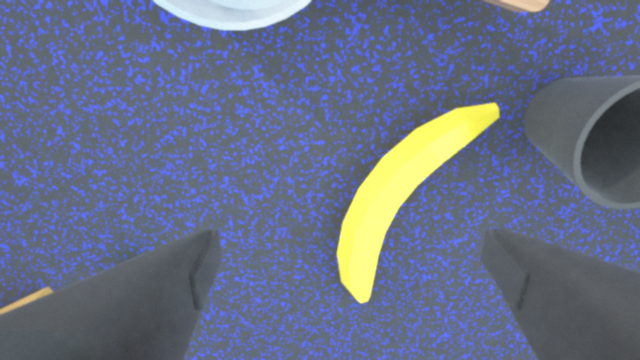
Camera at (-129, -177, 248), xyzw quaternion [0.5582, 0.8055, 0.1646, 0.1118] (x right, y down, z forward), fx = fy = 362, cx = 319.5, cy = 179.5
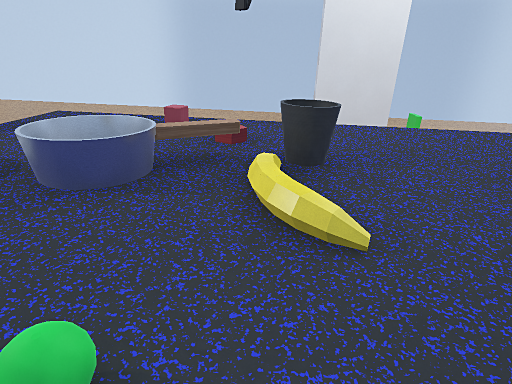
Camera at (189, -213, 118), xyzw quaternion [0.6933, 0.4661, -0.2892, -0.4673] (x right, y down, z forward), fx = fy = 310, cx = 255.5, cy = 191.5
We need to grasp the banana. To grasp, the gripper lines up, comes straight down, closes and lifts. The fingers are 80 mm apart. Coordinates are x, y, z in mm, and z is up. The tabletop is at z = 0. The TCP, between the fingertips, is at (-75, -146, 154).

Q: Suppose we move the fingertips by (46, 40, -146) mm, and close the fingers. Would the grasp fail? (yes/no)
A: no

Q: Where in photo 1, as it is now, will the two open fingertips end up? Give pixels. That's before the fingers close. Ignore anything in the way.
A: (307, 200) and (415, 200)
